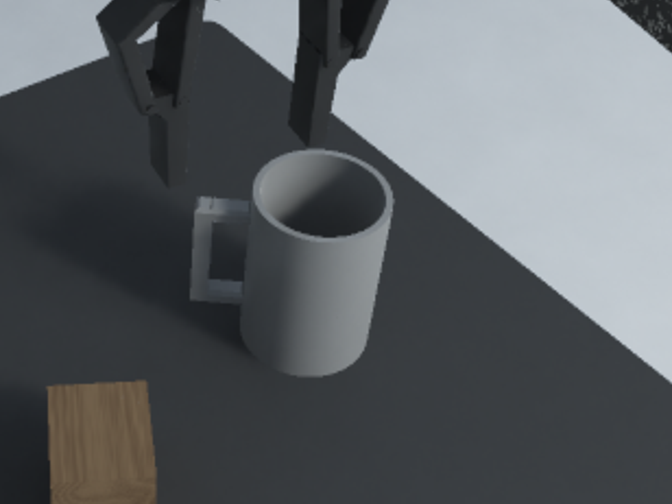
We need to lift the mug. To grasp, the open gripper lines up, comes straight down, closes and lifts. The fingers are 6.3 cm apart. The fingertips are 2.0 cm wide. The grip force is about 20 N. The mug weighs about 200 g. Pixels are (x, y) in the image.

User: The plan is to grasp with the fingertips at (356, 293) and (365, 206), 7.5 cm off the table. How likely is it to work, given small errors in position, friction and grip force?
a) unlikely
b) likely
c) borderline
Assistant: a
